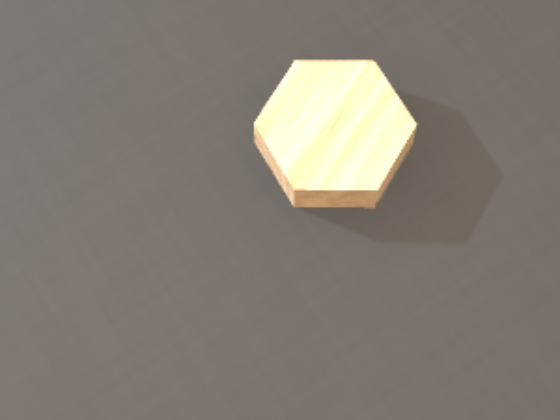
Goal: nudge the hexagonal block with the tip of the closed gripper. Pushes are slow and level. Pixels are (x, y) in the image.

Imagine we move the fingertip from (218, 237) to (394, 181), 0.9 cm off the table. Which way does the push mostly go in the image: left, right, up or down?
right

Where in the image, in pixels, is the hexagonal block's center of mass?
(334, 133)

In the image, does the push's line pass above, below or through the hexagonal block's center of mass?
Below it

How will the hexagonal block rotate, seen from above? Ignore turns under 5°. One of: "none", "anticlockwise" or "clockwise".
anticlockwise
